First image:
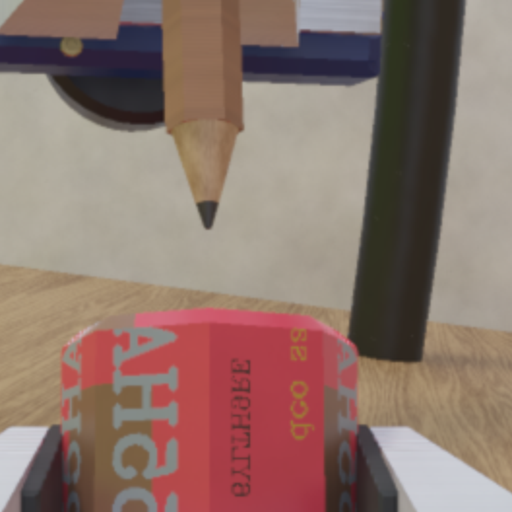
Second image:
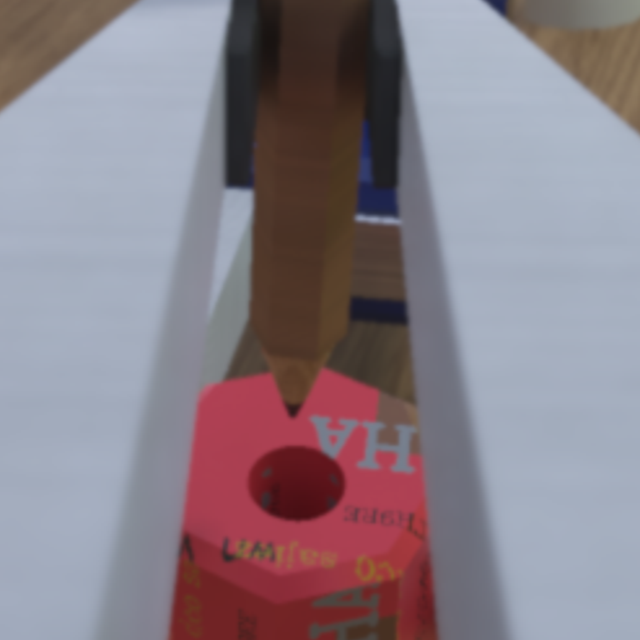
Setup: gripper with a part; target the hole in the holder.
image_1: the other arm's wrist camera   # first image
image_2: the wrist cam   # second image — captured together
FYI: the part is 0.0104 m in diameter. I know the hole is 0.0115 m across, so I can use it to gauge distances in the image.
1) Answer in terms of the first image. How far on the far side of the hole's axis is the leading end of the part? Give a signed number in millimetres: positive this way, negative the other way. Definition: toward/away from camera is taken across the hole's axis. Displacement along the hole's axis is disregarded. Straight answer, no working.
3.8
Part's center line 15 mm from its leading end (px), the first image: [204, 117]
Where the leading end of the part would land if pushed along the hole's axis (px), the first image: [208, 341]
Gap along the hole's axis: 14.9 mm
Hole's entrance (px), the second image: [296, 482]
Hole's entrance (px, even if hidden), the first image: [207, 336]
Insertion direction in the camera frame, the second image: [0.00, 0.84, 0.54]

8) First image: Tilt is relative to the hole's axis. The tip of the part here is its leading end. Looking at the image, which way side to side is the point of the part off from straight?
Right

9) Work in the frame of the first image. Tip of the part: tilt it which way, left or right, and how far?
1.9° to the left
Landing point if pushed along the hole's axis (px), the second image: [291, 507]
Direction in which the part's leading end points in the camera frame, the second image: [-0.03, 0.83, 0.56]
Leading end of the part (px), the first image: [208, 228]
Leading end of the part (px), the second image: [292, 414]
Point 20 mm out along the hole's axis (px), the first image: [207, 182]
